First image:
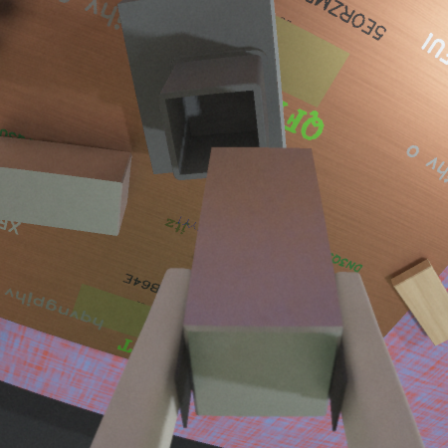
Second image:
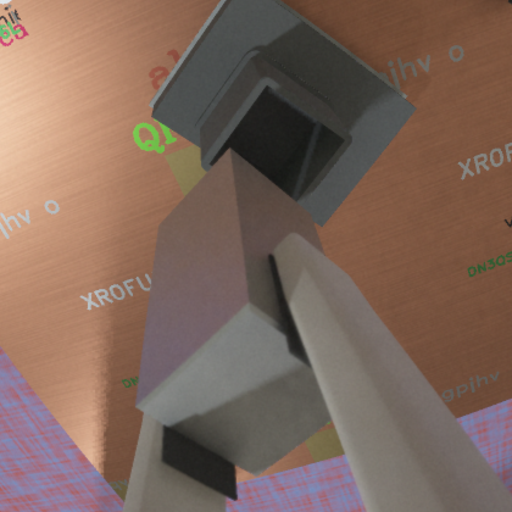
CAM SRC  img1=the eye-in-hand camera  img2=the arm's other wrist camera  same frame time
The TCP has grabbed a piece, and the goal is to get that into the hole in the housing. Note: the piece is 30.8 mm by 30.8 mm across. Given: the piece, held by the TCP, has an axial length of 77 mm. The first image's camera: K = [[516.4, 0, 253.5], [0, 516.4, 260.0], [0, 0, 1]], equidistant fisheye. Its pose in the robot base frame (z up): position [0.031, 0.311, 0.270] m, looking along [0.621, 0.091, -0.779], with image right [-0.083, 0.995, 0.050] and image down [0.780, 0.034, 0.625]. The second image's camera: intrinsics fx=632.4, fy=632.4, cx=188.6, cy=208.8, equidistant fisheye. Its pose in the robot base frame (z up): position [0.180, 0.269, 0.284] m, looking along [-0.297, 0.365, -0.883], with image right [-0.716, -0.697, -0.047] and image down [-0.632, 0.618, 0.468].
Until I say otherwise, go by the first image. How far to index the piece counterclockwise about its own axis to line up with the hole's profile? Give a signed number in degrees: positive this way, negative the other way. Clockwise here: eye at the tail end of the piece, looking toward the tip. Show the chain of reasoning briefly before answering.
Across its tip, its midline runs from [216, 188] to [305, 189]
Matched to the hole, that would run from [216, 192] to [305, 185]
So it's rolled about 6° clockwise
Answer: 6

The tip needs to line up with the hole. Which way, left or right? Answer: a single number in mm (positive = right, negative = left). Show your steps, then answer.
Tip at [261, 188], hole at [214, 134]
Gap along the axis ≈ 29.5 mm
Pushed straight in, it lands at [262, 148]
Its miss has a component of 49.0 px right
Scale that way ≈ 2.7 px/mm
Offset = 49.0 / 2.7 = 18.1 mm
Answer: -18.1

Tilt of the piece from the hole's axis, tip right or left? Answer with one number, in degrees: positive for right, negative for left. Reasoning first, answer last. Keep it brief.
Tip at [261, 188]
50 mm back along its center line: [261, 293]
If it were straight, that would be at [257, 293]
The difference has a component of 4.1 px right
At about 4.02 px/mm, that's 4.1 / 4.02 = 1.0 mm
Its tail end leans asin(1.0 / 50) = 1° that way, so its tip points left
Answer: -1

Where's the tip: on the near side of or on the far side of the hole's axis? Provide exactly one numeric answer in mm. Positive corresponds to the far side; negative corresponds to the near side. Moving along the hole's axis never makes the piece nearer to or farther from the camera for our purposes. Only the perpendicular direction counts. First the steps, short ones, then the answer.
The first image: tip at [261, 188], hole at [214, 134]
The second image: tip at [234, 218], hole at [277, 151]
Let g be the gap along the axis, d the offset away from the first image's camera, and s the offset to the right in the first image
s ≈ 18.2 mm
In the first image it looks 14.1 mm out along the axis: 0.44 g + 0.89 d - 0.1 s = 14.1
In the second image it looks 13.3 mm out along the axis: 0.35 g - 0.88 d + 0.33 s = 13.3
Solving: g = 29.3 mm, d = 3.4 mm
Answer: 3.4
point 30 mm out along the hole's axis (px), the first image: [206, 174]
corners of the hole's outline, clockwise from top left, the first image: [164, 99], [253, 90], [261, 168], [179, 175]
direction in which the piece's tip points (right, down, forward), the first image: [0.01, -0.63, 0.78]
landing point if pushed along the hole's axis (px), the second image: [229, 180]
